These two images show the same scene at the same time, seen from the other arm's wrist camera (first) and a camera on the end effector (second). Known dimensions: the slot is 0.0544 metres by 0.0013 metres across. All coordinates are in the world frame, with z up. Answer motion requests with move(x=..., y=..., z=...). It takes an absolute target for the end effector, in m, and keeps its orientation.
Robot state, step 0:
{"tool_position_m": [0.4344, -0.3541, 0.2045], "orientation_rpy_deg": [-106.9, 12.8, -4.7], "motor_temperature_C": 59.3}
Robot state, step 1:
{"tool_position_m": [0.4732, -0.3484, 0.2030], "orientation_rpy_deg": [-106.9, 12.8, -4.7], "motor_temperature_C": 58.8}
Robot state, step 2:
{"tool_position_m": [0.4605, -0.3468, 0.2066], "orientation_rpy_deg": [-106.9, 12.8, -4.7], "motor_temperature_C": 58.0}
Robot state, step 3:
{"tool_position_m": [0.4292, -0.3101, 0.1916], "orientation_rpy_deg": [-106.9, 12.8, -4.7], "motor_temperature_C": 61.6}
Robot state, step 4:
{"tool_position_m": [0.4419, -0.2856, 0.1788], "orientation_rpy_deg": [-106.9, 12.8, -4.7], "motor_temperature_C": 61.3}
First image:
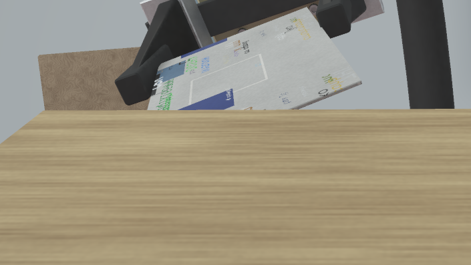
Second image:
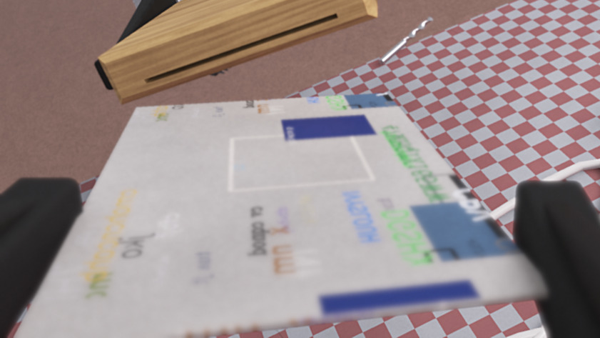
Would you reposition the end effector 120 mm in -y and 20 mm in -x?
move(x=0.4219, y=-0.4056, z=0.1788)
